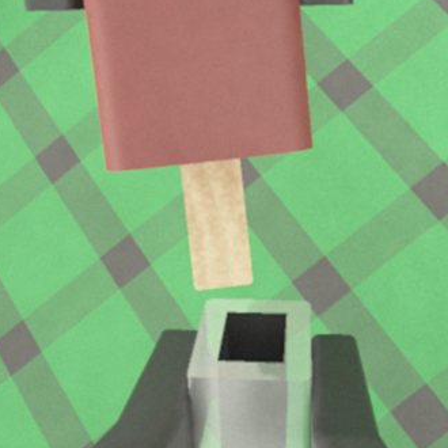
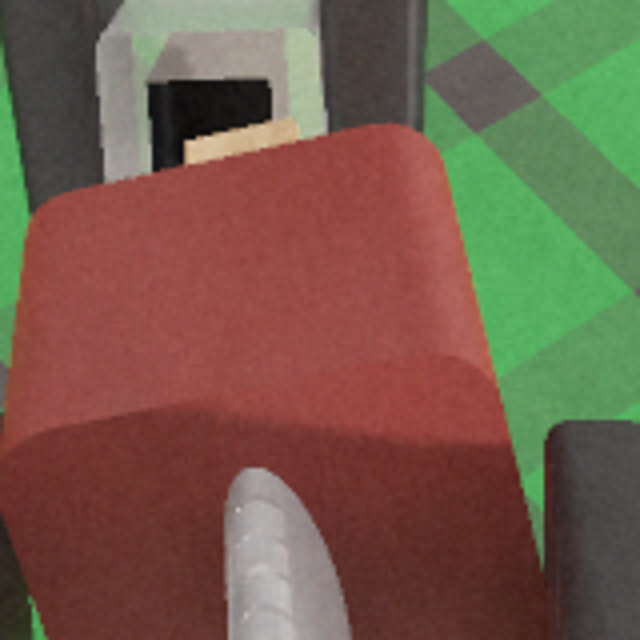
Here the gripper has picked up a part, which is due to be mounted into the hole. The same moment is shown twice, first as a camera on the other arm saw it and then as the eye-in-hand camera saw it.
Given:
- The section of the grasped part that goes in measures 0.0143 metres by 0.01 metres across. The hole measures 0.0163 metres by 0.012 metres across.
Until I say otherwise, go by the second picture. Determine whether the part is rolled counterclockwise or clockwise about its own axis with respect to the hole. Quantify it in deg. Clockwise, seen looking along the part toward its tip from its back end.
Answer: 10 deg counterclockwise
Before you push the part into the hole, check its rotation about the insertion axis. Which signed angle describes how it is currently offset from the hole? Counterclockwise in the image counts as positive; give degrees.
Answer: +10°
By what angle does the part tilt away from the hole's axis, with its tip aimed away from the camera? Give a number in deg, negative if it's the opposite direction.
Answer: -10
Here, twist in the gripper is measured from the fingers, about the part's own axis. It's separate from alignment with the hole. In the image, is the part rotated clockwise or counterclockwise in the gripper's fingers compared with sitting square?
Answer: counterclockwise
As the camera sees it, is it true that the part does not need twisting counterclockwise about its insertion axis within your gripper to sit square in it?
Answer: Yes
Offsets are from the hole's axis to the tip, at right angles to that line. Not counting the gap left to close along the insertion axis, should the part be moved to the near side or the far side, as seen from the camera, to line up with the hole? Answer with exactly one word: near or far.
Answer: far
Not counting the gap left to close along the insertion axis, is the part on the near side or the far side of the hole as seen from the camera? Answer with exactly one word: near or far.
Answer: near
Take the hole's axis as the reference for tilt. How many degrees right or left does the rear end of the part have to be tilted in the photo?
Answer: 9° left.
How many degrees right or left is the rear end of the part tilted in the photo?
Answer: 9° right.
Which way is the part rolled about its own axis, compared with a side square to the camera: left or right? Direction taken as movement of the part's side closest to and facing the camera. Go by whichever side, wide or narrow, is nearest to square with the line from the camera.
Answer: Left
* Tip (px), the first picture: (222, 276)
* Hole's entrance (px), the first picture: (253, 335)
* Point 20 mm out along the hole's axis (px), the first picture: (251, 241)
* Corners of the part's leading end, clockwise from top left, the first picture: (196, 269), (245, 263), (251, 283), (196, 290)
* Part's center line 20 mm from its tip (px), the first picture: (210, 168)
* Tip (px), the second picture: (258, 192)
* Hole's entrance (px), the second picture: (213, 160)
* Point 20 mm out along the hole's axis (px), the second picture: (192, 227)
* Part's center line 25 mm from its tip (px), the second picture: (270, 352)
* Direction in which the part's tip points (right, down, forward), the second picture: [0.04, -0.39, 0.92]
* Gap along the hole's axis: 13.2 mm
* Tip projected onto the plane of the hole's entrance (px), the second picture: (268, 150)
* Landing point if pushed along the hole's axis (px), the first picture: (225, 337)
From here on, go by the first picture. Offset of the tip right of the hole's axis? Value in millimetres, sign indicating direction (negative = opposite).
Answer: -5.5
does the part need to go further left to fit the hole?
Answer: no
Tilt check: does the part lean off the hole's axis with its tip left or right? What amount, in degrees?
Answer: 4 deg right
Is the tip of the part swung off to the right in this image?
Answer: Yes.
